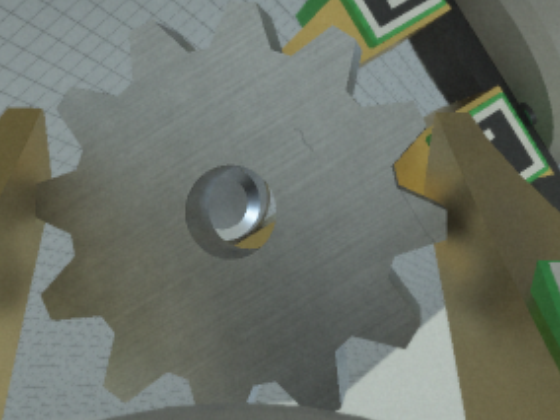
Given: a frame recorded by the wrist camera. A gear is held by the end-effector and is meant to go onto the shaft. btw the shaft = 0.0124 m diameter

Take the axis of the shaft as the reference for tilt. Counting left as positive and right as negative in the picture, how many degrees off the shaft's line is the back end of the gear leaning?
11°

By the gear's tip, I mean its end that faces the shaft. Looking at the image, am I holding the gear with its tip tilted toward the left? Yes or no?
No
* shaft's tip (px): [222, 203]
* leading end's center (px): [249, 206]
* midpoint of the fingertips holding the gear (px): [240, 150]
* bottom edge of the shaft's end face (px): [222, 229]
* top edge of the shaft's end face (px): [222, 177]
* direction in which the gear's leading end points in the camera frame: [0.14, 0.14, 0.98]
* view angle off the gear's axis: 11°

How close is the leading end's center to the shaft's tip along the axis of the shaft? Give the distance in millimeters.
Hard to tell from nearly end-on: roughly 6 to 22 mm. A look from the side would settle it.
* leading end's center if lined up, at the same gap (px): [221, 206]
